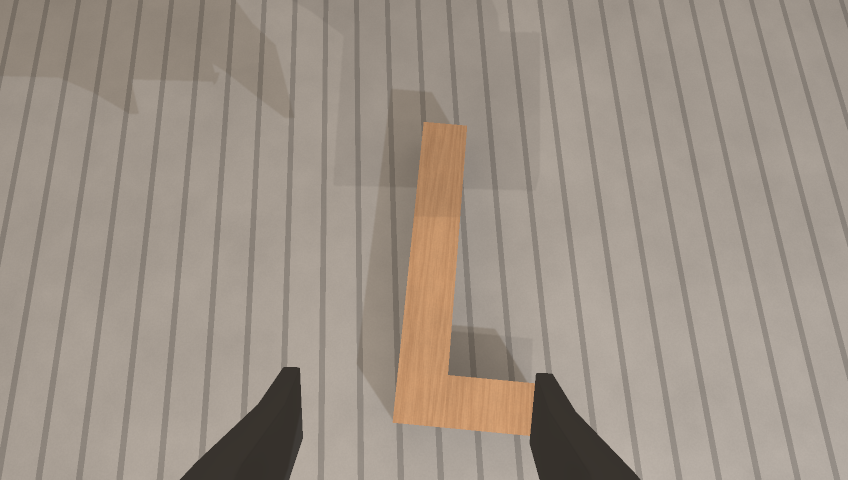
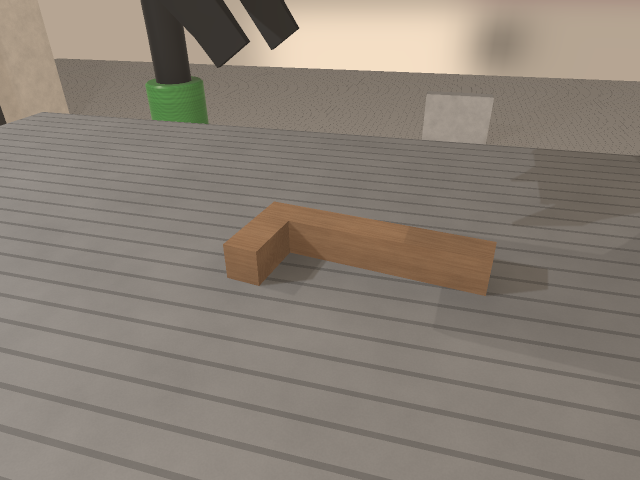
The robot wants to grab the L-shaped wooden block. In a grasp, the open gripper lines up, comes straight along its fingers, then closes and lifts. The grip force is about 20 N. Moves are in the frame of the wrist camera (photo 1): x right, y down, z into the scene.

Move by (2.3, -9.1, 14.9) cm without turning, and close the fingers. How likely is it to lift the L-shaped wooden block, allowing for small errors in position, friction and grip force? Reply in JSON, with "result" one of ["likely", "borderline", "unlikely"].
{"result": "likely"}

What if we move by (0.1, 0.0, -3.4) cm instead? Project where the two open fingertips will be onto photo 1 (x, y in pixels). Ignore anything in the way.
(274, 447) and (566, 454)

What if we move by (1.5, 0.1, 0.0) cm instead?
(354, 406) and (585, 412)

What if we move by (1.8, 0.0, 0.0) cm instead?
(366, 405) and (597, 410)

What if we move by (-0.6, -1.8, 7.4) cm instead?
(326, 307) and (484, 311)
